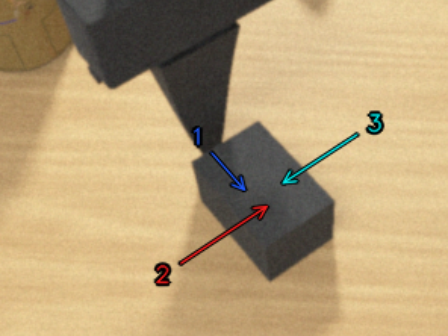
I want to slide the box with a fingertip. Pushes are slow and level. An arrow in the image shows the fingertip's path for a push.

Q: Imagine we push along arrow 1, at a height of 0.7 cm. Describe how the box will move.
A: It slides along with almost no turn.
